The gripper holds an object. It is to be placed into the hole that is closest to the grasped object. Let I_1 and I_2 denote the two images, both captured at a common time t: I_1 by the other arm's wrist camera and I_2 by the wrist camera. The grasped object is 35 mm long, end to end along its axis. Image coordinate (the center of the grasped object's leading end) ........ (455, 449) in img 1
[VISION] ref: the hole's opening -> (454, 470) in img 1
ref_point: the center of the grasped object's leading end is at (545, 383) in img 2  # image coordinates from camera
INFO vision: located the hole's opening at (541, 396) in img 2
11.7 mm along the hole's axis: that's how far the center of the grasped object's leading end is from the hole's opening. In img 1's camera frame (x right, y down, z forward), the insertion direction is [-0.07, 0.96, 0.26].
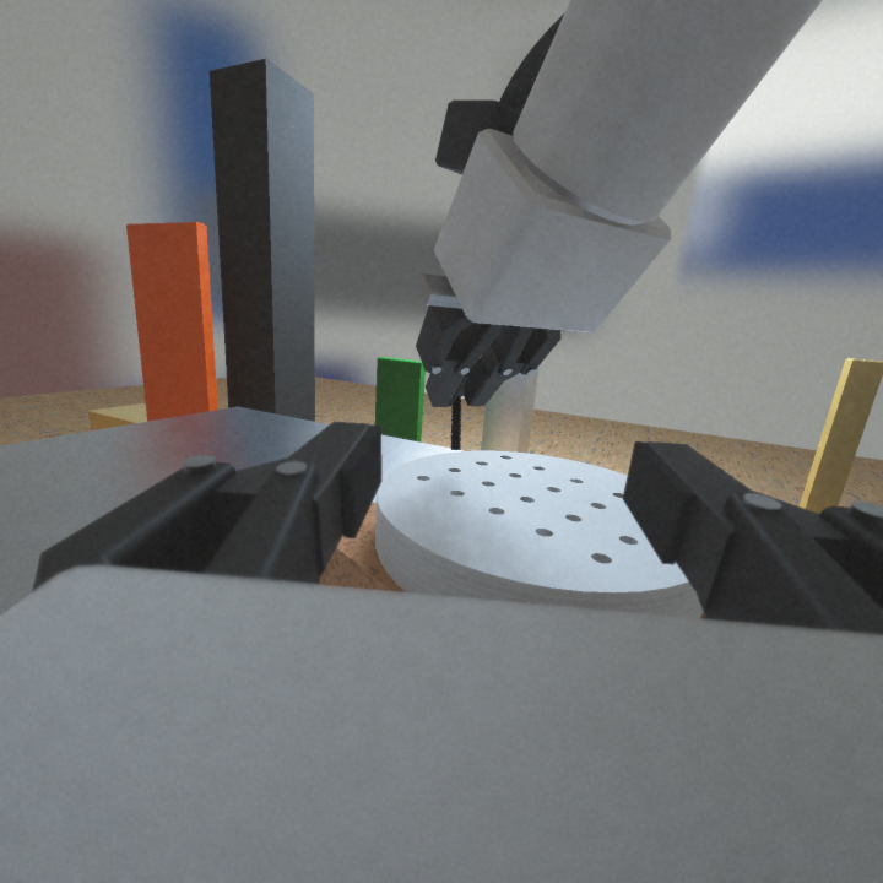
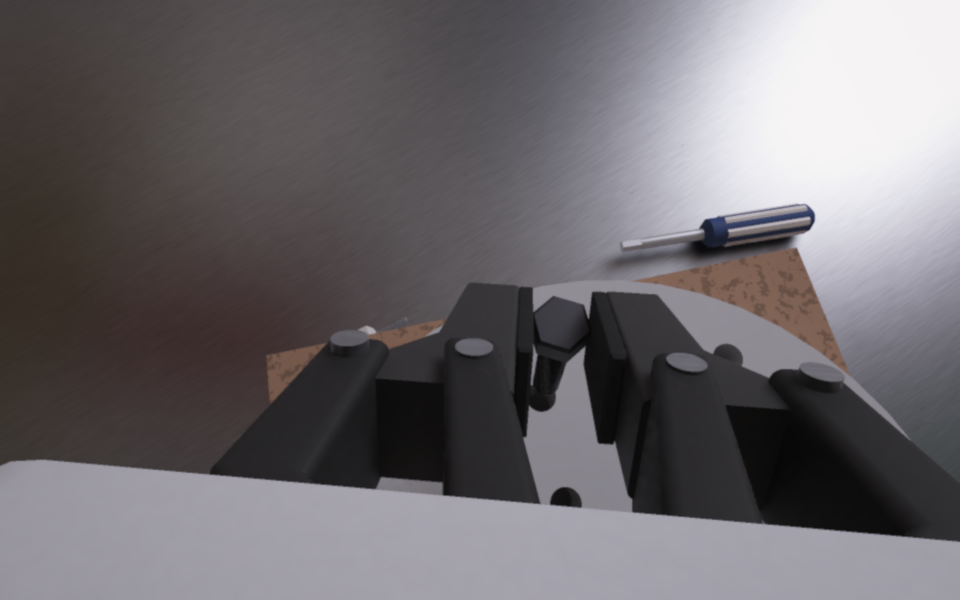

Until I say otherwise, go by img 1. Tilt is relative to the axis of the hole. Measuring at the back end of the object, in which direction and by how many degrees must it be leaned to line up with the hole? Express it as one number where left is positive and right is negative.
-4°

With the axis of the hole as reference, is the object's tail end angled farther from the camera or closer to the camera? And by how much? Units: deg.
6° farther

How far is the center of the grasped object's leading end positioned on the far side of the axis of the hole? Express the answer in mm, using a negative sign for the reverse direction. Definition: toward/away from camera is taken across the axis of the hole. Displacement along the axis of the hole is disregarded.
1

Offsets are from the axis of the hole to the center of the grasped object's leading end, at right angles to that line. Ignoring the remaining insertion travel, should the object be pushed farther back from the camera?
No.

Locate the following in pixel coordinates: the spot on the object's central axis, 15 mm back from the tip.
(456, 422)

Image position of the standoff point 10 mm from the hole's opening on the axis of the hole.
(456, 453)

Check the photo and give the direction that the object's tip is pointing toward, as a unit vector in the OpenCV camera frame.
[-0.02, 0.99, 0.15]

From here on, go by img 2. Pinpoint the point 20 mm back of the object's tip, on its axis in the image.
(553, 353)

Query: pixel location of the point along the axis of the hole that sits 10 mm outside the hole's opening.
(543, 390)

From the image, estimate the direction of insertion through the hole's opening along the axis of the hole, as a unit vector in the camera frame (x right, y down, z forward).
[0.05, 0.31, 0.95]

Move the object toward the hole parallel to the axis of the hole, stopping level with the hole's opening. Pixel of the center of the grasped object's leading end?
(542, 391)

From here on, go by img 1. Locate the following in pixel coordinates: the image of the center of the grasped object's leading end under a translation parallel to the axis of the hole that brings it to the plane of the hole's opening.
(453, 469)
